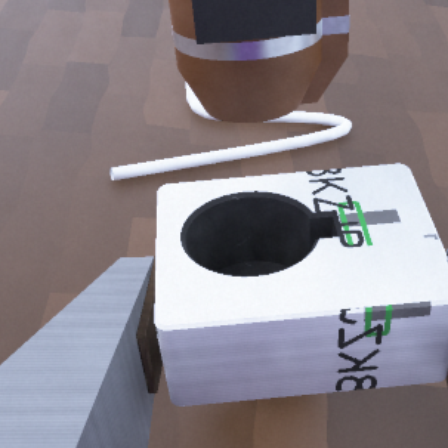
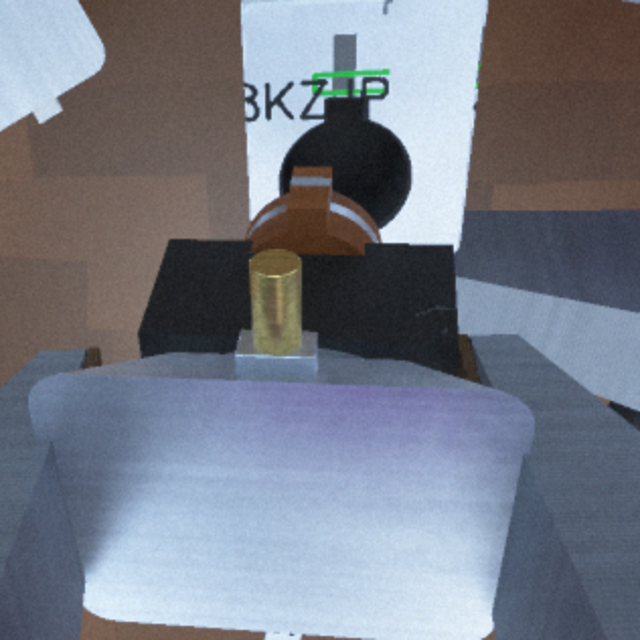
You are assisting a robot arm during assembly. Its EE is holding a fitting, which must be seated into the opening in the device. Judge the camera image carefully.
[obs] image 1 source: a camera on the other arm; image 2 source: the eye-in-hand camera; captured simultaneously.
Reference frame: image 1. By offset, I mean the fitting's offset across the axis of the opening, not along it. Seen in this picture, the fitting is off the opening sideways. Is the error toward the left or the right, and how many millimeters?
Toward the right, 1.4 mm
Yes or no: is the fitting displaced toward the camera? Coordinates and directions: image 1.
No
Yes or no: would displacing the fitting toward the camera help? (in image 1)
Yes
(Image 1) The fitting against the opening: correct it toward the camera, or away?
toward the camera
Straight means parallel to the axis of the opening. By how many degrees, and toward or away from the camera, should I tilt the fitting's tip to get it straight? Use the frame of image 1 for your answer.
7 degrees, away from the camera.
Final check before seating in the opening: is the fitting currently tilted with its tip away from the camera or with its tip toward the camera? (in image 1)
It is tilted with its tip 7° toward the camera.
